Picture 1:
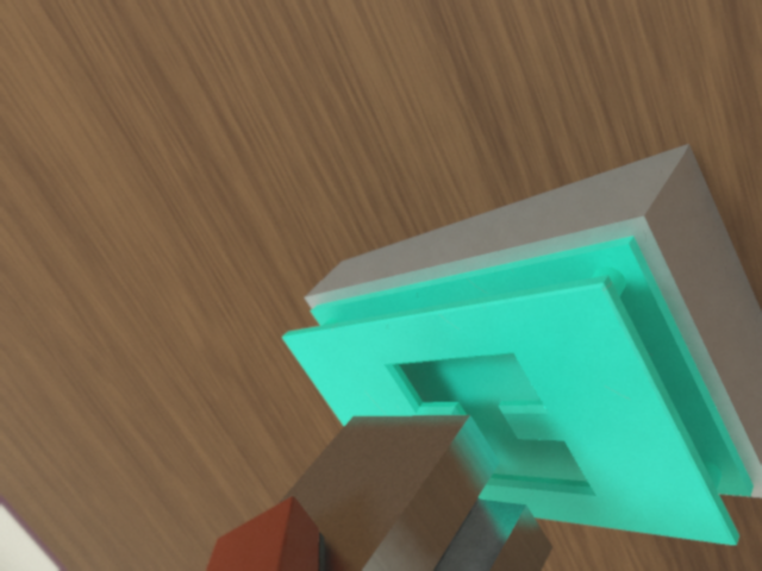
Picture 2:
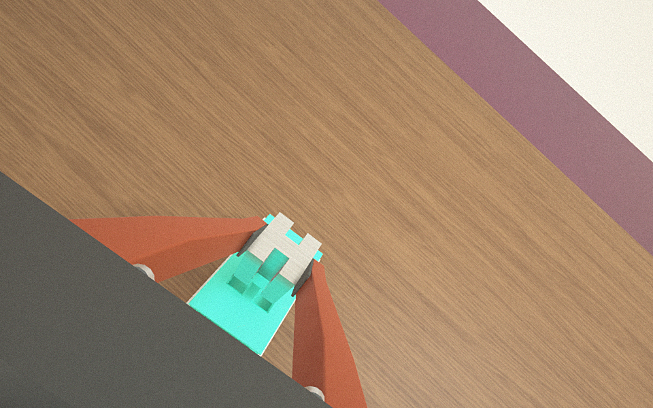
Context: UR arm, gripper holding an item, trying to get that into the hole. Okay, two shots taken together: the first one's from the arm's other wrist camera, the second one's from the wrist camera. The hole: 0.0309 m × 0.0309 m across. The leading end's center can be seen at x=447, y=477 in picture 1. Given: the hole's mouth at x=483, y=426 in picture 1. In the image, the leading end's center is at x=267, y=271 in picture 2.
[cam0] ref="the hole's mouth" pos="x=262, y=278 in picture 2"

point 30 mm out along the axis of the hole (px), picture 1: x=397, y=552
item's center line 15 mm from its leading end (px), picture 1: x=402, y=544
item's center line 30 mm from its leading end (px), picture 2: x=281, y=252
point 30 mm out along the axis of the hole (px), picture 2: x=275, y=262
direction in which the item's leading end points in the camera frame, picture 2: [-0.44, 0.49, 0.75]
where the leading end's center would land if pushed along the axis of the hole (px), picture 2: x=262, y=277
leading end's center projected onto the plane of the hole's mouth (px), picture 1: x=481, y=426
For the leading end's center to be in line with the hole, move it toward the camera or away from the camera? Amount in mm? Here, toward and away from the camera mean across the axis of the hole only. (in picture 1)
toward, 0.6 mm
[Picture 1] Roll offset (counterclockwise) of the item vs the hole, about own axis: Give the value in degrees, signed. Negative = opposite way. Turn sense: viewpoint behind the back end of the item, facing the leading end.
0
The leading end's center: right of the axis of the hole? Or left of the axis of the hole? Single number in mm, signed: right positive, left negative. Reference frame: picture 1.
-0.2
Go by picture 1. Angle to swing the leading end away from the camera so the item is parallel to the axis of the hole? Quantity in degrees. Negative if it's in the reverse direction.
0
